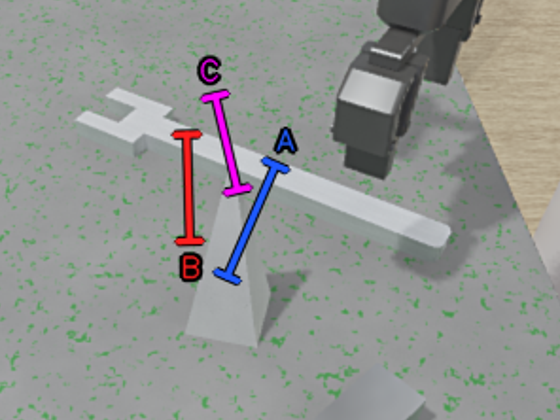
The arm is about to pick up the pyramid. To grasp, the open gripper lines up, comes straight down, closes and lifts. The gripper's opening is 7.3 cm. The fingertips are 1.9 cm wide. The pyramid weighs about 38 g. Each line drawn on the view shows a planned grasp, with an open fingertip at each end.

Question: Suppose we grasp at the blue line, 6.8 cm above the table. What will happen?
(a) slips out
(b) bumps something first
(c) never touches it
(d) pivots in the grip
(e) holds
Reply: e
